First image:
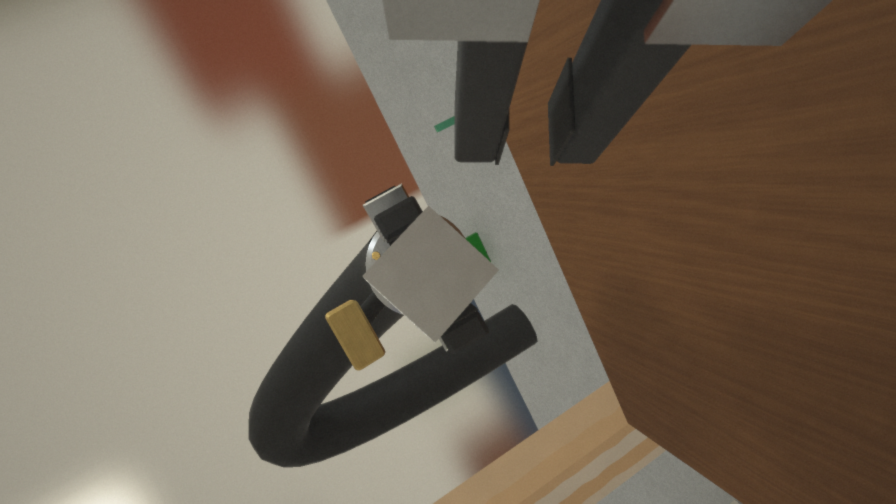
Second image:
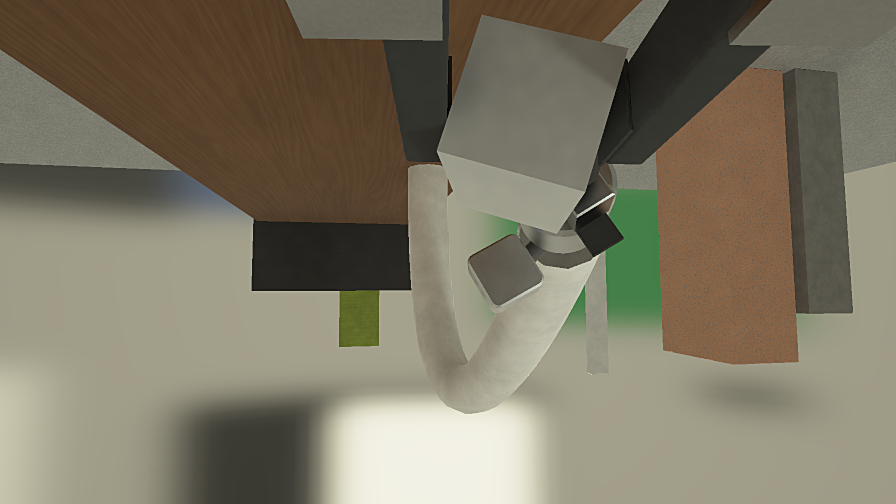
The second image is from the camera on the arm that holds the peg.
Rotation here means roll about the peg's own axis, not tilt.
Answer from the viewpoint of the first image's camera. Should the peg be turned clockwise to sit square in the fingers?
Yes

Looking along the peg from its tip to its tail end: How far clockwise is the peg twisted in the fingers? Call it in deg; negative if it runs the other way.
-17
